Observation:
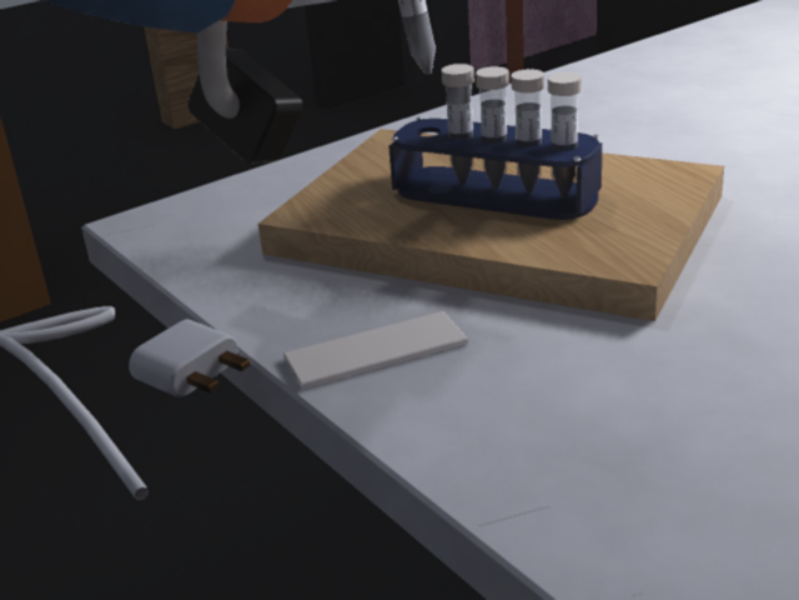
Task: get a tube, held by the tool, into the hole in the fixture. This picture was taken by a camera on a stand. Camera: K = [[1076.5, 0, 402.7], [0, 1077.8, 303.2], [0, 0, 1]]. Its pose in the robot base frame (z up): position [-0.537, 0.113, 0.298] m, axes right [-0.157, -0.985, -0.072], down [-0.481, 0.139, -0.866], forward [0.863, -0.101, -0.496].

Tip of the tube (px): (428, 73)
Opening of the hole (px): (428, 131)
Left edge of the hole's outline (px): (415, 132)
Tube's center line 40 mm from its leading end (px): (413, 7)
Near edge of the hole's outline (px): (428, 136)
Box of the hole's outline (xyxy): [415, 127, 440, 136]
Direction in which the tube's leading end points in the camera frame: [0.23, 0.89, 0.39]
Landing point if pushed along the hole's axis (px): (431, 129)
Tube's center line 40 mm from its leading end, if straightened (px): (424, 7)

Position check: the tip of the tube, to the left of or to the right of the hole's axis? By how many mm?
Right, 2.3 mm

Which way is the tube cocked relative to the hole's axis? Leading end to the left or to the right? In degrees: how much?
Right, 9 degrees

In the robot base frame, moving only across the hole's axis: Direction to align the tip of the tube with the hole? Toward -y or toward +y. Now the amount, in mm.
+y, 2.9 mm

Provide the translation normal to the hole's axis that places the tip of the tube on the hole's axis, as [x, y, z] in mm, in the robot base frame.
[-3.5, 2.9, 0.0]

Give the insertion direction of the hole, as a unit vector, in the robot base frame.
[0.00, 0.00, -1.00]

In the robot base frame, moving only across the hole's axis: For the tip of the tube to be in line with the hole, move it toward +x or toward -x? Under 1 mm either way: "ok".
-x

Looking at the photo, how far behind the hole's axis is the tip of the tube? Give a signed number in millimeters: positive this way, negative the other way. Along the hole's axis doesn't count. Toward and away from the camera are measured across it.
3.9

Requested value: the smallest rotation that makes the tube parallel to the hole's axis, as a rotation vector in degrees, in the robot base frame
[8, -7, 0]

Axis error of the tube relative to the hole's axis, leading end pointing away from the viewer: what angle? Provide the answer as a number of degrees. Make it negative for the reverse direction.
-6

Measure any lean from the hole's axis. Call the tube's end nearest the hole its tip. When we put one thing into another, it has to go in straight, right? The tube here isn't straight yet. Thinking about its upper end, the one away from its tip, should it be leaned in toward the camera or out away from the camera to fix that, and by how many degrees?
In toward the camera, 6 degrees.
